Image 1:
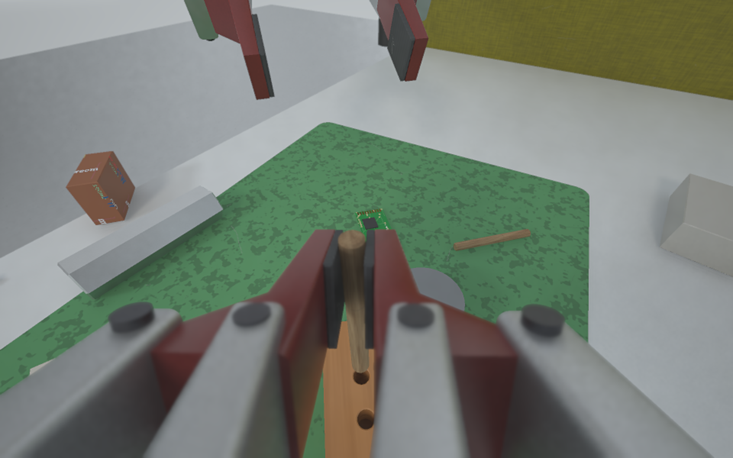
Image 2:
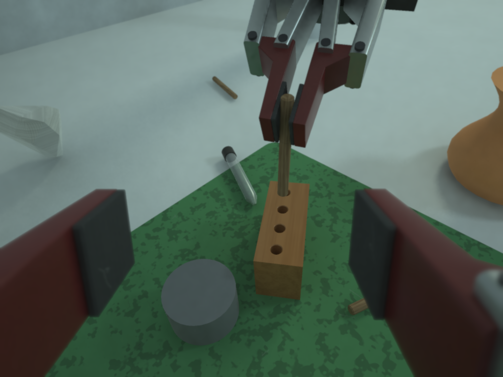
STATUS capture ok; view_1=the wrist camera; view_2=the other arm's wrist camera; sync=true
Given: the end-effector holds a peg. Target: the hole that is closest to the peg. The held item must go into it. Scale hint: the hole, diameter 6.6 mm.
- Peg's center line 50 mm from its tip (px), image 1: (353, 268)
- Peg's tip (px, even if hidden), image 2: (282, 193)

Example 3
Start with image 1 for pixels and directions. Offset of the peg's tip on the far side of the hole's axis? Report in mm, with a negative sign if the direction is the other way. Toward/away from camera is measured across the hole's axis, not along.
-5

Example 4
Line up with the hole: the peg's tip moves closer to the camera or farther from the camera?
Farther
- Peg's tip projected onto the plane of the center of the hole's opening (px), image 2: (282, 221)
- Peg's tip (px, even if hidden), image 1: (360, 364)

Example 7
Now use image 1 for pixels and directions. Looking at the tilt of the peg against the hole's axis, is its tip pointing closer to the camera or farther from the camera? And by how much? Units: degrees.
Closer, 2 degrees

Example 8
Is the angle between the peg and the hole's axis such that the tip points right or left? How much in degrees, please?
Right, 2 degrees

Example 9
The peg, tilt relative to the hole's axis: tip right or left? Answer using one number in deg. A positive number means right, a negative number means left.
2
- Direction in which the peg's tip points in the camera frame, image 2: [0.03, 0.71, 0.71]
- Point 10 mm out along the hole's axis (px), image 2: (279, 216)
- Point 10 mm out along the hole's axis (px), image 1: (361, 365)
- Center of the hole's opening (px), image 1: (361, 375)
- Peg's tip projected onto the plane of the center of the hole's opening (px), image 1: (360, 389)
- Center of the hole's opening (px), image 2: (279, 228)
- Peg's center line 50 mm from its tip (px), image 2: (286, 116)

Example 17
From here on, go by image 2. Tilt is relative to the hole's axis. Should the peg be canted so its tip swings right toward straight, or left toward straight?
Right

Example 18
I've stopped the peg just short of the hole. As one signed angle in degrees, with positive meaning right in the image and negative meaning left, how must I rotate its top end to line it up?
-2°
